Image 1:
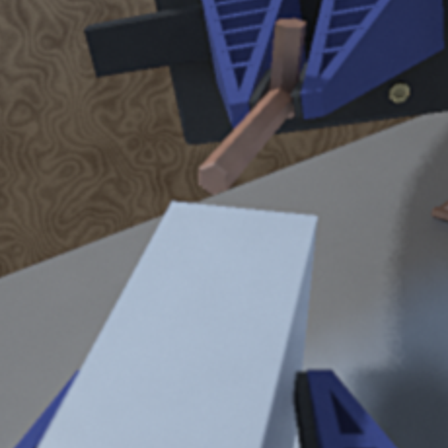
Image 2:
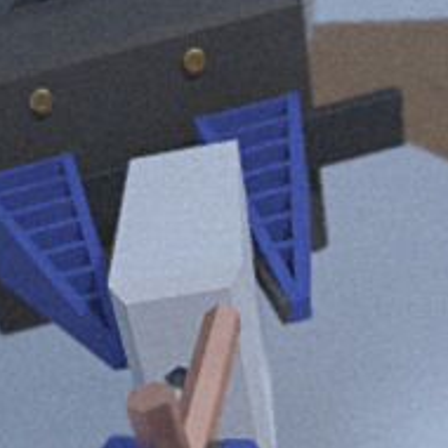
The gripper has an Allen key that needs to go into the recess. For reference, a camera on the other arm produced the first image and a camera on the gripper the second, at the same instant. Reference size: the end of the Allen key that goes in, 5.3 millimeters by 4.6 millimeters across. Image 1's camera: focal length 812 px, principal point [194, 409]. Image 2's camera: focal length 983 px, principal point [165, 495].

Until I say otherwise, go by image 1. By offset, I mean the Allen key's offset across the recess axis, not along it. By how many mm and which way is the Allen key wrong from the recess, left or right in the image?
12.9 mm left

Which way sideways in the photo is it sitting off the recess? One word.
left

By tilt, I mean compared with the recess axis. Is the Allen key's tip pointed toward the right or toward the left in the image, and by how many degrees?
Toward the left, 8°

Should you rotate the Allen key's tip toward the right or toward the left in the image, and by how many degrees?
Toward the right, 8°

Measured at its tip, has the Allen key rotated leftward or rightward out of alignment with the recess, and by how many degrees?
Leftward, 8°

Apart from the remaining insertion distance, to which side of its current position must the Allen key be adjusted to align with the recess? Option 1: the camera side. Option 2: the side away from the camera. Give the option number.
2

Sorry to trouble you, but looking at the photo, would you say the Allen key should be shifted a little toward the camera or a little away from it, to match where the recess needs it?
away
